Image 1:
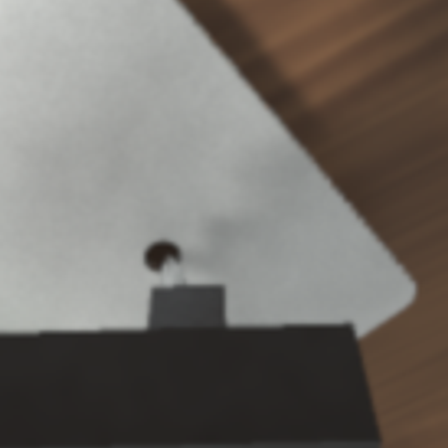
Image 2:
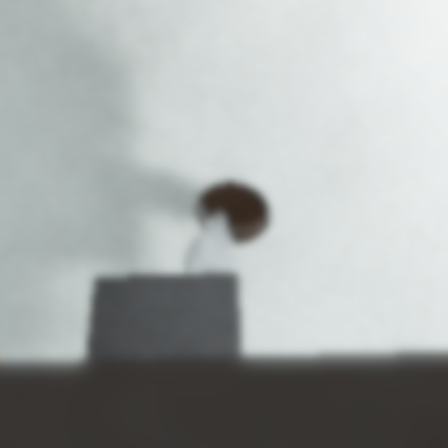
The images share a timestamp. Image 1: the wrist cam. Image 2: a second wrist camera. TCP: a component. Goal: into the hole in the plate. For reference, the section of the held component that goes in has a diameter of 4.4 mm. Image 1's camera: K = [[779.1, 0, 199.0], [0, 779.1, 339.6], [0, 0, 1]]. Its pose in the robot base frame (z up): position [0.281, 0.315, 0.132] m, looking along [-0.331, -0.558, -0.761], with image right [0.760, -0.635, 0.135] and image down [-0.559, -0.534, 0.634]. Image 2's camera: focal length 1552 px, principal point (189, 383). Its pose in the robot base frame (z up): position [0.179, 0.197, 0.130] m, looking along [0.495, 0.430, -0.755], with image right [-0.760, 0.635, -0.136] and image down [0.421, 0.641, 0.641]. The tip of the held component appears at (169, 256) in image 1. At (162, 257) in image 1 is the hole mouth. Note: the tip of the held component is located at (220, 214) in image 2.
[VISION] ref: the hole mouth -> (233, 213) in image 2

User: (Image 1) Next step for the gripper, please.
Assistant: Shift the component 1.1 mm left. Then slide it straight in.
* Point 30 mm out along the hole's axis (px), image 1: (182, 368)
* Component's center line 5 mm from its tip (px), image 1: (172, 272)
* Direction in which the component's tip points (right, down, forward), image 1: [-0.13, -0.63, 0.76]
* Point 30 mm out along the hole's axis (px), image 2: (186, 436)
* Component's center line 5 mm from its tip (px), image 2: (213, 246)
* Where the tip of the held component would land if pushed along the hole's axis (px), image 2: (220, 213)
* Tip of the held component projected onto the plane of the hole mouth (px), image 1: (168, 256)
